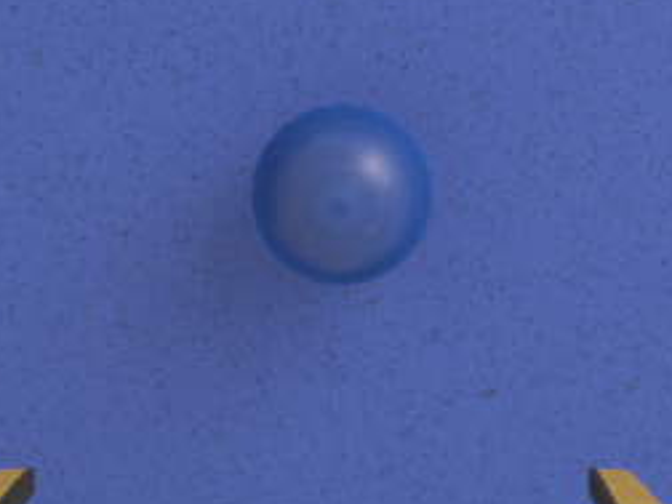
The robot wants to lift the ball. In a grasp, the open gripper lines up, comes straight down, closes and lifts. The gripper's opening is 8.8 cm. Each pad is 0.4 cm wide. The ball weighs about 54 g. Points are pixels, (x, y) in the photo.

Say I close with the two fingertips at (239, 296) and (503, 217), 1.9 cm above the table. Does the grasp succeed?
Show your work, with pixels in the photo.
Way in: clear.
The fingers overlap it by 2.7 cm from their tips.
They only catch its edge, so the first finger pushes it aside.
Answer: No
